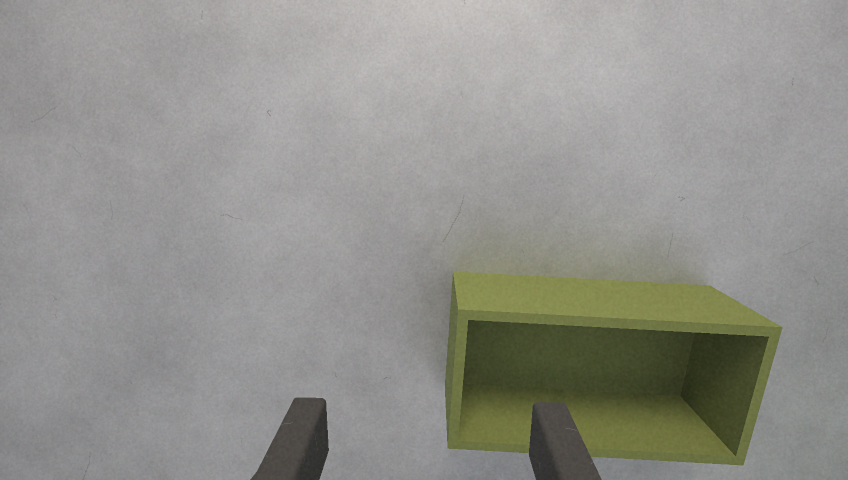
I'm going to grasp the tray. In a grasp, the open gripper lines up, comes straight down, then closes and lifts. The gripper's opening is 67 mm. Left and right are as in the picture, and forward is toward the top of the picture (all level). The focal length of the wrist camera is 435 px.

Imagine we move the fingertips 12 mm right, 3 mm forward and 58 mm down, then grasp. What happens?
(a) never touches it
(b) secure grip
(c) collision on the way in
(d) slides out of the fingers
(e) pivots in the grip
b

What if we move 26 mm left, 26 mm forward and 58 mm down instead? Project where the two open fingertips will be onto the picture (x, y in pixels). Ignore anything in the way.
[296, 288] and [446, 290]

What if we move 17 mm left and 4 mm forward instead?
[276, 414] and [479, 418]

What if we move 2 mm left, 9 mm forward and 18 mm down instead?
[332, 370] and [515, 374]

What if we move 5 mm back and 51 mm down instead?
[355, 359] and [504, 362]

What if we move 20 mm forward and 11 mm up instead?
[315, 391] and [542, 395]

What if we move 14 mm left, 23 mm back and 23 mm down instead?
[309, 436] and [478, 439]

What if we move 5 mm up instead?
[324, 435] and [533, 439]

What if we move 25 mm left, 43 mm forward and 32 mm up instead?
[181, 357] and [465, 362]
